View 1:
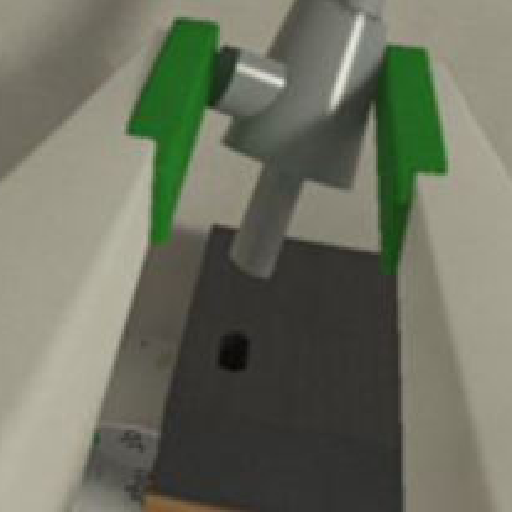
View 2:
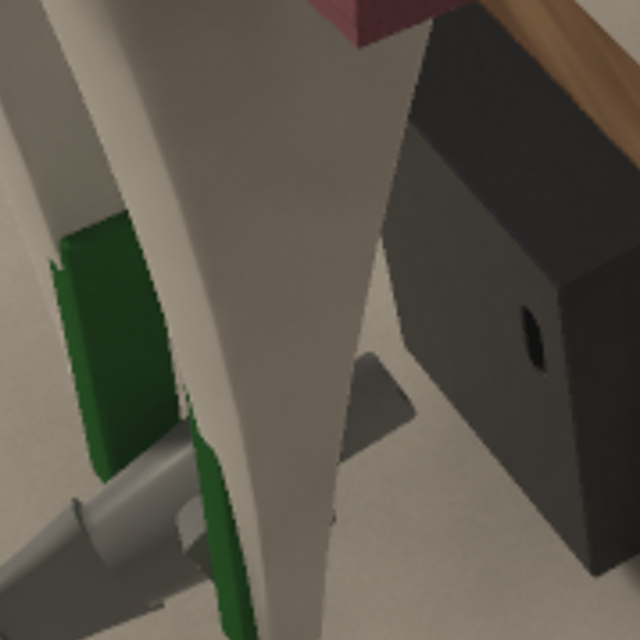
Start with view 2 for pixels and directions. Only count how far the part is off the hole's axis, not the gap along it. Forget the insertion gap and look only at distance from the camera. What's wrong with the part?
Too close to the camera.
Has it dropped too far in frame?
No
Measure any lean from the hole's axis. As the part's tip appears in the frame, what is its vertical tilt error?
Tip tilted up
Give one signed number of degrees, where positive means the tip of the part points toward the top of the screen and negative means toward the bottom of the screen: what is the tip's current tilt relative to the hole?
4
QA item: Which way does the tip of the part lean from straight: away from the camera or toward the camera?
The tip leans 21° toward the camera.
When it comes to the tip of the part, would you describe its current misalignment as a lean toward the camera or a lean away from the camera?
Toward
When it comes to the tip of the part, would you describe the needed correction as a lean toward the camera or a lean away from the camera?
Away
